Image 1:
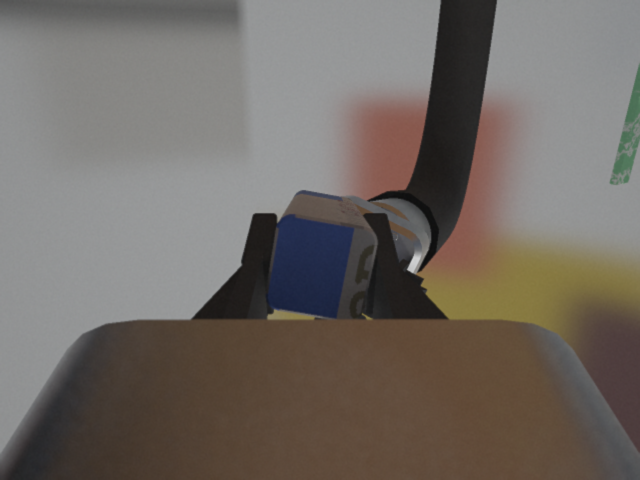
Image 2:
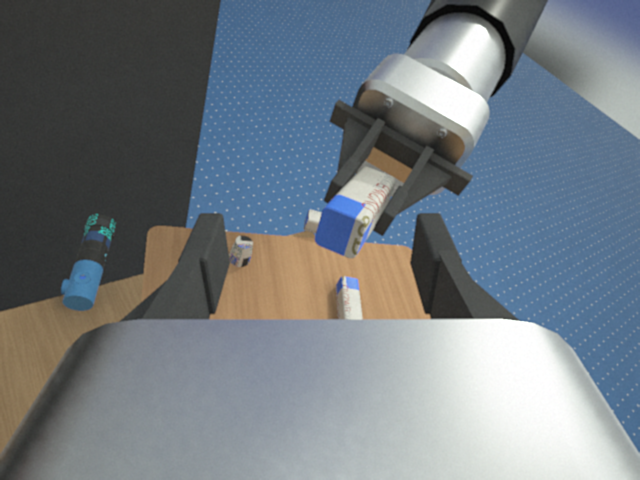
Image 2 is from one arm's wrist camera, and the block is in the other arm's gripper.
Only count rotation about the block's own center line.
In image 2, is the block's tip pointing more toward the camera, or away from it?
Toward
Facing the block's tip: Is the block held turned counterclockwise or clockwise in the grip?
Counterclockwise
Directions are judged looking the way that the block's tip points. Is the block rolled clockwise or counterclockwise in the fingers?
Clockwise
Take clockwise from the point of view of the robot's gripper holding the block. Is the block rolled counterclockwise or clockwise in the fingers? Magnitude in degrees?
10 degrees clockwise
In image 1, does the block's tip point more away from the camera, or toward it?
Away
